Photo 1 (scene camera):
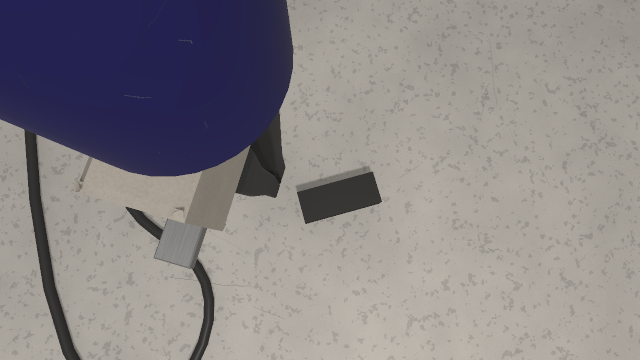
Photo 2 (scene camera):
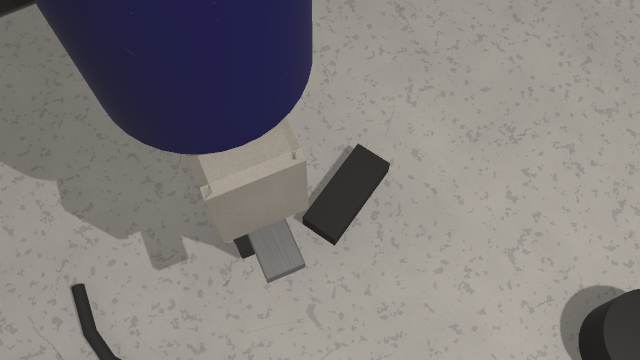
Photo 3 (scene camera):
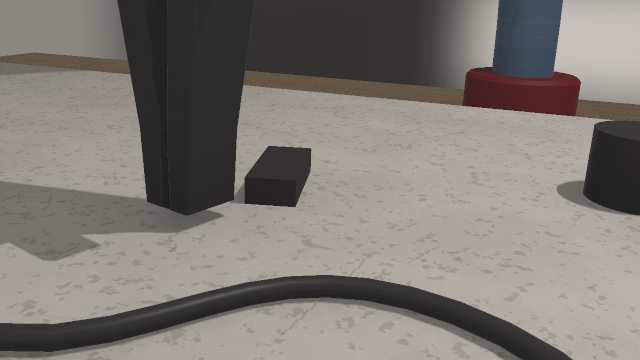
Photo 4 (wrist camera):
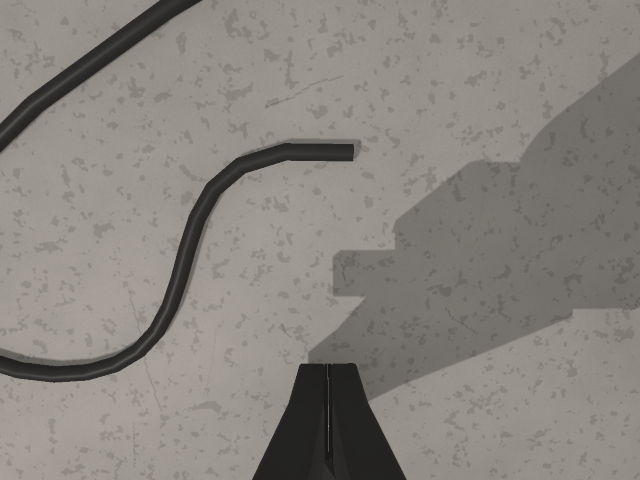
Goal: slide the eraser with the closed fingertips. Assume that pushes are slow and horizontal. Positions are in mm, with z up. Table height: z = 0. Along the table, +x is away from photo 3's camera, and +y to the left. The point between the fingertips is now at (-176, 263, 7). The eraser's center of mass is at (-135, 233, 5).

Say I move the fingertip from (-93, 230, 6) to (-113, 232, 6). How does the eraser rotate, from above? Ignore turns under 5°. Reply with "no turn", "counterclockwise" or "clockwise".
no turn
